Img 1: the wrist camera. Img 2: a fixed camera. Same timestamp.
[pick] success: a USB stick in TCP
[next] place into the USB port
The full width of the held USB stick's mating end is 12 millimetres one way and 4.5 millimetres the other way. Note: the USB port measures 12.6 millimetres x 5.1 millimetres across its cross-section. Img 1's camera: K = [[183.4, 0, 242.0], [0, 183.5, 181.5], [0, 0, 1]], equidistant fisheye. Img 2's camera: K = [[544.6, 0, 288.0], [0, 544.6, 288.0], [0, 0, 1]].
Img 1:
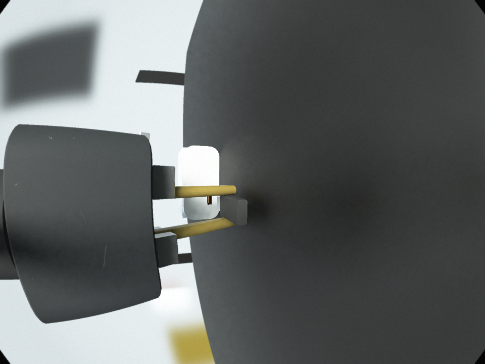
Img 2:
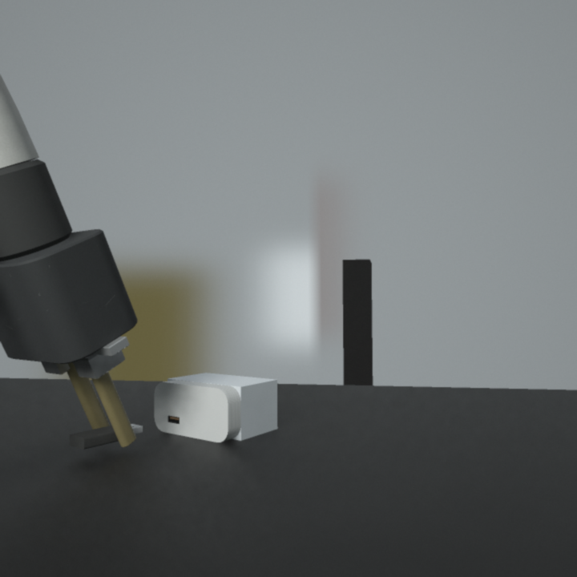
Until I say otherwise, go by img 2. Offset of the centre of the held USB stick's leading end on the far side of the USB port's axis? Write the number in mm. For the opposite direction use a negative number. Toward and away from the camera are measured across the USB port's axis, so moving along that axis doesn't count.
1
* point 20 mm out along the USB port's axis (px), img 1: x=215, y=200
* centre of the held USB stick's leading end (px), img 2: x=137, y=428
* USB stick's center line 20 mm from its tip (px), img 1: x=227, y=206
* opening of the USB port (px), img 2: x=173, y=419
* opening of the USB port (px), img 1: x=209, y=198
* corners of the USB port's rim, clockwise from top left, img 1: x=207, y=192, x=211, y=192, x=212, y=204, x=207, y=204
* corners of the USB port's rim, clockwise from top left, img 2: x=167, y=415, x=179, y=417, x=179, y=424, x=167, y=422
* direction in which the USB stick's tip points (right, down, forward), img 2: [0.61, 0.02, 0.79]

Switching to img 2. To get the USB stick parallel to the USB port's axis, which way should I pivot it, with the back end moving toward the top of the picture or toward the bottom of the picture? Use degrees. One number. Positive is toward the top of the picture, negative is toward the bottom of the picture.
-1

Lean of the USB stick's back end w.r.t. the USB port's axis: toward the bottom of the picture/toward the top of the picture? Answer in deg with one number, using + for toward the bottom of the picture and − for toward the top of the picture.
-1
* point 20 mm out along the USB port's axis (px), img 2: x=152, y=424

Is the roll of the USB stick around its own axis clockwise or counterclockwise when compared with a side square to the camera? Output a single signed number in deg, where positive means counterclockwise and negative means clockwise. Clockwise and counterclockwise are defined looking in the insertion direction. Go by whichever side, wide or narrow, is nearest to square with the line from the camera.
-15
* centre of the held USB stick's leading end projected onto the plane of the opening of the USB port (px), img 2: x=172, y=419
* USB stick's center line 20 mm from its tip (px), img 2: x=112, y=433
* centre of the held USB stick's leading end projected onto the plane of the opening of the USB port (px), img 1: x=209, y=199
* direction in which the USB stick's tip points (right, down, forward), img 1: [-0.43, -0.03, 0.90]
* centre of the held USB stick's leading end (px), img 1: x=219, y=202

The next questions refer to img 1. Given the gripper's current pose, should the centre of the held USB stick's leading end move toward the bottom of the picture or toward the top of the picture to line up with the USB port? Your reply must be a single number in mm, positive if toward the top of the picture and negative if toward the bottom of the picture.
1
